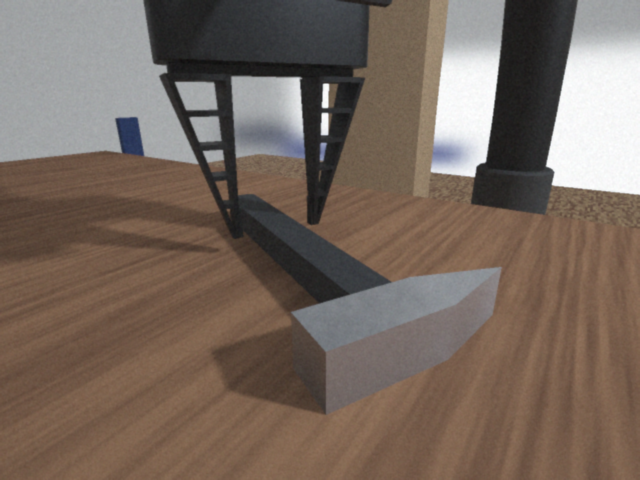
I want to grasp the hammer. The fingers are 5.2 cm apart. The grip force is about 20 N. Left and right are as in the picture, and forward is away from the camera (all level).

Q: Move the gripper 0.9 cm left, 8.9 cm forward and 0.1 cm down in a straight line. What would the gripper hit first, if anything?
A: The hammer
